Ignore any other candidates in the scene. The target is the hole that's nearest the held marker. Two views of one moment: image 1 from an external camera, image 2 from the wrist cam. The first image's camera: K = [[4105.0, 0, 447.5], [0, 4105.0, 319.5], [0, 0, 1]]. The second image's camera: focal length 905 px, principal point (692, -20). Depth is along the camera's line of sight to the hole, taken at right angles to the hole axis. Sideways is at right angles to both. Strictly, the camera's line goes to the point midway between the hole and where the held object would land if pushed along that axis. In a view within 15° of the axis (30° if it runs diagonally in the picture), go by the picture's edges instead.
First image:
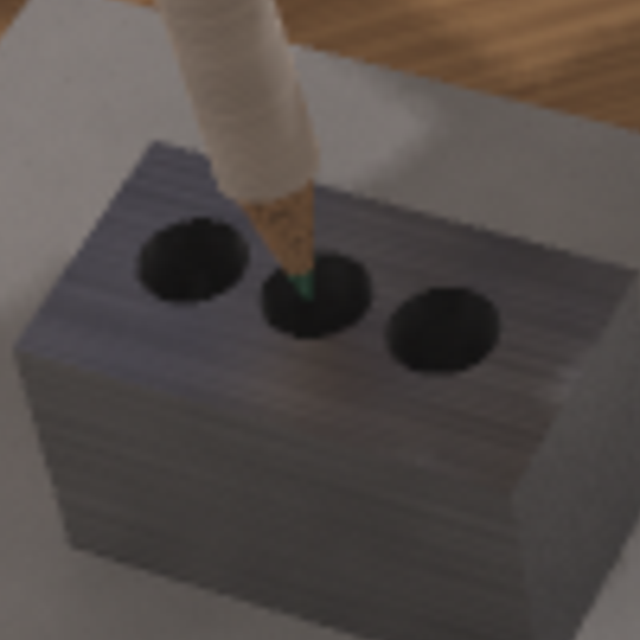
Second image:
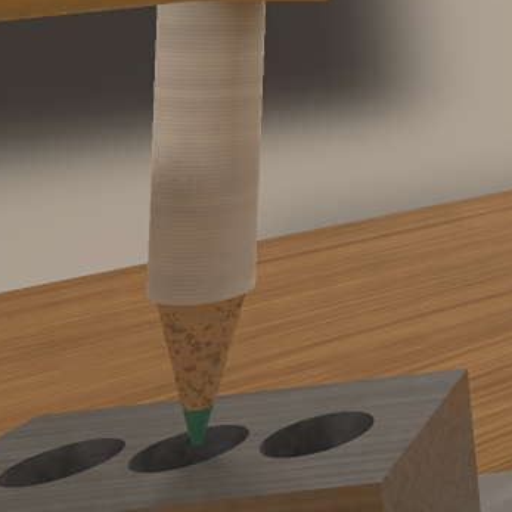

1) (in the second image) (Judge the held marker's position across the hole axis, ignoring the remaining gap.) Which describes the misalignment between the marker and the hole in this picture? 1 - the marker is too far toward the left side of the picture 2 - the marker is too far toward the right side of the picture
2
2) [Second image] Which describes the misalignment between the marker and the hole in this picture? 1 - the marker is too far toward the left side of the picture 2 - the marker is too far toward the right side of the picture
2
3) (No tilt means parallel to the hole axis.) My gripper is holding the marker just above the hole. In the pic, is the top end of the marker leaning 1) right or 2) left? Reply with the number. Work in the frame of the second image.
1
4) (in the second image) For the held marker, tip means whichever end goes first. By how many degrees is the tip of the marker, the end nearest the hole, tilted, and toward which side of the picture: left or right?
5° to the left
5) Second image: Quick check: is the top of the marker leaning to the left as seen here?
No.
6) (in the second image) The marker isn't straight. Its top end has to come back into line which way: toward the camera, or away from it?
away
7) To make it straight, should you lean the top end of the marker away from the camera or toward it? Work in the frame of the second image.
away
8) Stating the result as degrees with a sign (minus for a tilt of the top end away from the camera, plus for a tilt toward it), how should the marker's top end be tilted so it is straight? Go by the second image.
-8°
